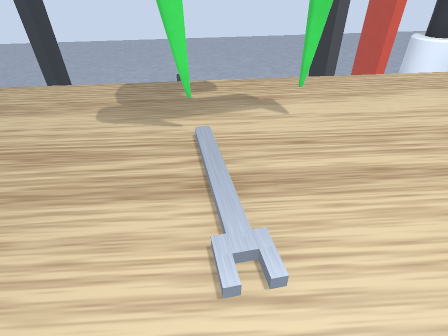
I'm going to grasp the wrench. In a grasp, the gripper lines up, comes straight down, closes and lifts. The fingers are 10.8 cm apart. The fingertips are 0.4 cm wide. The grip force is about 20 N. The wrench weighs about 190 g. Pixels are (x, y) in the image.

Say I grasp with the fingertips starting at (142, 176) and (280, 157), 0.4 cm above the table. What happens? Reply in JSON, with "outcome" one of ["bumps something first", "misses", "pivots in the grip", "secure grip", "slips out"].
{"outcome": "secure grip"}
